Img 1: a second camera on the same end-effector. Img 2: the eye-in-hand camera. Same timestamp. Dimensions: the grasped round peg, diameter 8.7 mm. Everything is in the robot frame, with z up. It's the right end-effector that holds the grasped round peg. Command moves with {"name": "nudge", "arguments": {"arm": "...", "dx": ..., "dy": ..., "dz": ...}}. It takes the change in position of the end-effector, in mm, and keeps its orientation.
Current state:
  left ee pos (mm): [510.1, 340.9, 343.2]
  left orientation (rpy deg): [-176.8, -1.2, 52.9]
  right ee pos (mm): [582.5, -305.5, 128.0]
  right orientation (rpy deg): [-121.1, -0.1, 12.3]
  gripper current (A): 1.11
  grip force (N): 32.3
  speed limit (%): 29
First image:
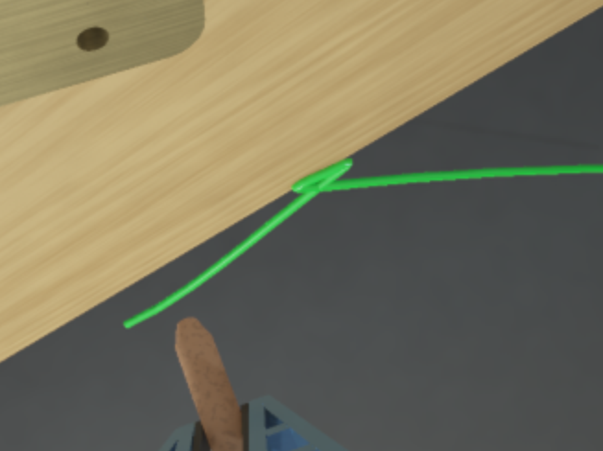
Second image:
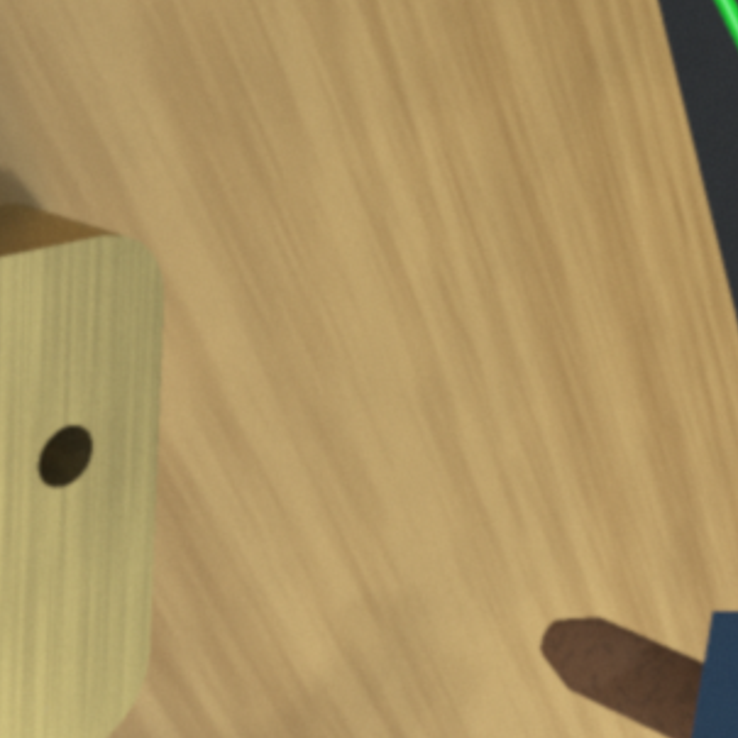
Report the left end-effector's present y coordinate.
340.9
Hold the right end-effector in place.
{"name": "nudge", "arguments": {"arm": "right", "dx": 0.0, "dy": 0.0, "dz": 0.0}}
